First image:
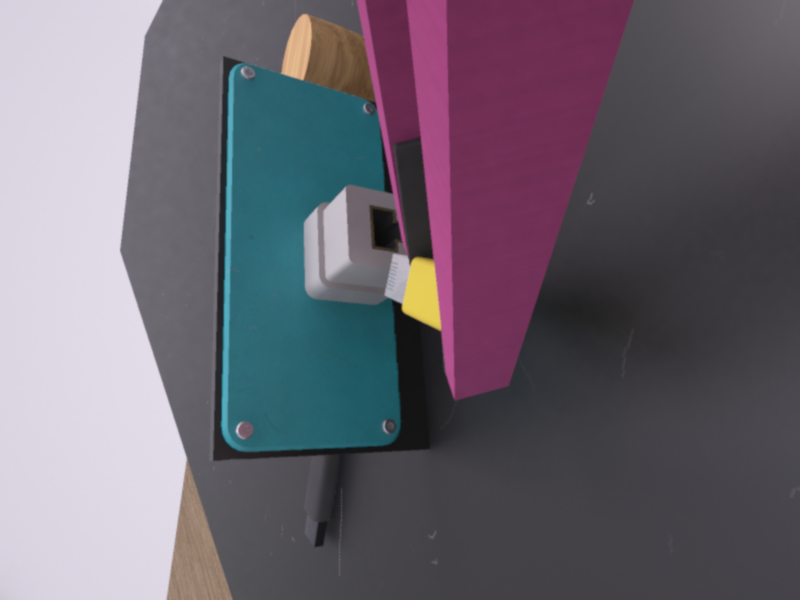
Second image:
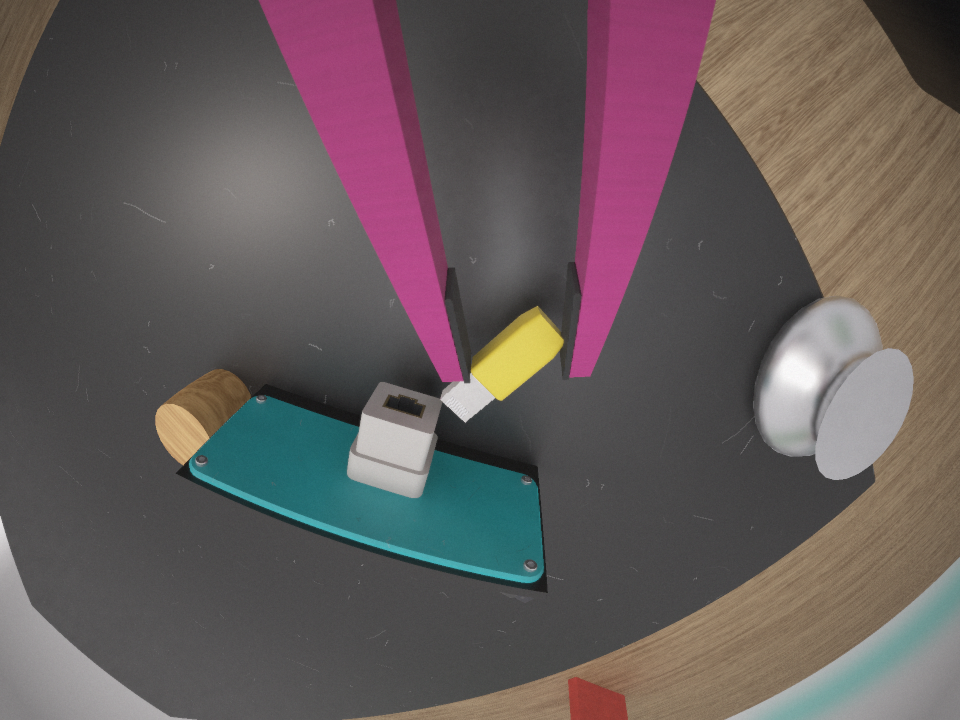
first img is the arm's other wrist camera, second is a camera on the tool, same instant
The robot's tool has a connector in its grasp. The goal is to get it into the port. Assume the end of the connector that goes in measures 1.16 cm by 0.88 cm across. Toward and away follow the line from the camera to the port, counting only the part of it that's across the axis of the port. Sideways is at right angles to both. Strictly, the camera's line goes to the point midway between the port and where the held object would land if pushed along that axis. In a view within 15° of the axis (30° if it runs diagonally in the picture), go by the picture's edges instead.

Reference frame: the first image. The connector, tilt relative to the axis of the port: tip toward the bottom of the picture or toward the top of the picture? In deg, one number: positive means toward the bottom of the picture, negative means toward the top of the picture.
-24
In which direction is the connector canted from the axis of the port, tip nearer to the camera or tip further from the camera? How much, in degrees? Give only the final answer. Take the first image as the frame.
18° further
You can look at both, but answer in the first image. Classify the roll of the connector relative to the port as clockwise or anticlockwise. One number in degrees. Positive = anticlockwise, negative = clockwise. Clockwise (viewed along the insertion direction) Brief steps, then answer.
Across its tip, its midline runs from (394, 296) to (402, 255)
Matched to the port, that would run from (394, 296) to (402, 255)
So it's rolled about 0°
Answer: 0
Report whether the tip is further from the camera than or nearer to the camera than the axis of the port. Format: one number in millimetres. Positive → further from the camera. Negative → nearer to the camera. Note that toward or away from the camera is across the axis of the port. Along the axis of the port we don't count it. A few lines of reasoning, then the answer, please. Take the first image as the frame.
The first image: tip at (398, 275), port at (383, 228)
The second image: tip at (453, 406), port at (404, 406)
Let g be the gap along the axis, d the offset away from the first image's camera, and s the offset downward in the first image
s ≈ 13.0 mm
In the first image it looks -4.9 mm out along the axis: 0.62 g + 0.78 d - 0.05 s = -4.9
In the second image it looks 3.6 mm out along the axis: 0.85 g + 0.45 d + 0.29 s = 3.6
Solving: g = 4.6 mm, d = -9.1 mm
Answer: -9.1
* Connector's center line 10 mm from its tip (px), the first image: (417, 283)
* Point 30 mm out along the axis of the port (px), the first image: (443, 181)
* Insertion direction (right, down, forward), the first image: [-0.51, 0.28, 0.81]
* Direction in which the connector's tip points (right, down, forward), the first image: [-0.51, -0.23, 0.83]
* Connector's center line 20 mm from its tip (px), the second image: (497, 369)
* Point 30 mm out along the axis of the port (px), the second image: (424, 325)
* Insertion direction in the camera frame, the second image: [-0.28, 0.87, 0.39]
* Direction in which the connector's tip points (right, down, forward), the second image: [-0.72, 0.63, 0.28]
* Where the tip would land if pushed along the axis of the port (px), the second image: (449, 417)
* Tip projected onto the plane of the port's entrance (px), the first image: (390, 281)
